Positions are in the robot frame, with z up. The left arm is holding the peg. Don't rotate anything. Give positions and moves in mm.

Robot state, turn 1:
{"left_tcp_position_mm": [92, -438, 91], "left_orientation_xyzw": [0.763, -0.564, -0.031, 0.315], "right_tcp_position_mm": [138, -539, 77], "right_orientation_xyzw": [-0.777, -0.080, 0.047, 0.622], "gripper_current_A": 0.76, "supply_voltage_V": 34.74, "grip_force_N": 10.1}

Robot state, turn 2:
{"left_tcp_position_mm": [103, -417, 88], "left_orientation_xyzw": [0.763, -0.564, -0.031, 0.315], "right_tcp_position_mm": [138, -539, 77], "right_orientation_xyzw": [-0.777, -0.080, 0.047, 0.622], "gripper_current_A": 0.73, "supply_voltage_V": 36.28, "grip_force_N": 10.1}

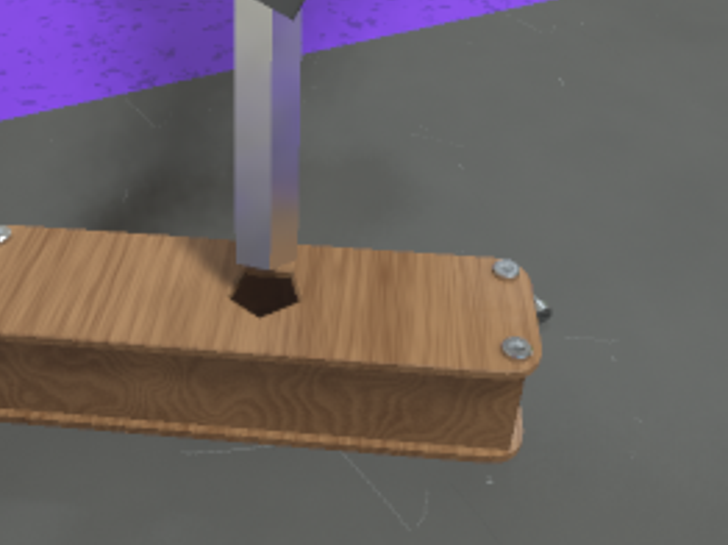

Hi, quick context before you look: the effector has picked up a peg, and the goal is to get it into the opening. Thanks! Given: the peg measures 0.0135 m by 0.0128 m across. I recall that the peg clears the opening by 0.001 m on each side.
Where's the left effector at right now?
[103, -417, 88]

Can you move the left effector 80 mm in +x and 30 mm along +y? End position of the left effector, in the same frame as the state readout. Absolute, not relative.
[183, -387, 88]

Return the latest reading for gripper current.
0.73 A
